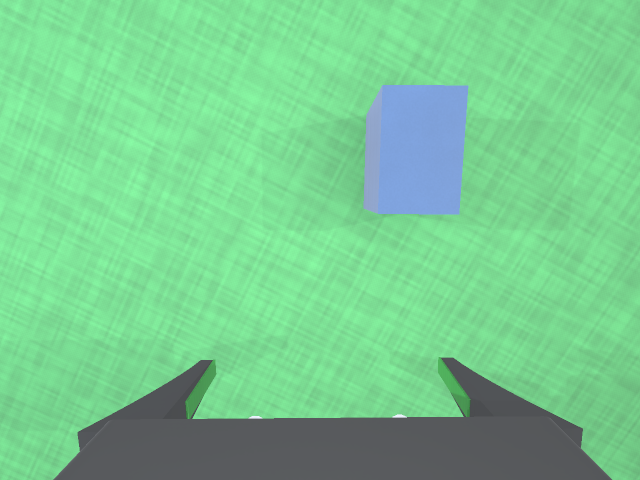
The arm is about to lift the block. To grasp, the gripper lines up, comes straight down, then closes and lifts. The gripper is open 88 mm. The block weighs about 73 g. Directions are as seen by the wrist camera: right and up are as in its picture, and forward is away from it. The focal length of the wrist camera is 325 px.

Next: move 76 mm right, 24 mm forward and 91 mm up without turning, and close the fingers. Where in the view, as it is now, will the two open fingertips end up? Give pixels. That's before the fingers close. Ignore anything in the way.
(392, 154) and (580, 150)

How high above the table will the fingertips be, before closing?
24 mm

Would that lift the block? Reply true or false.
false
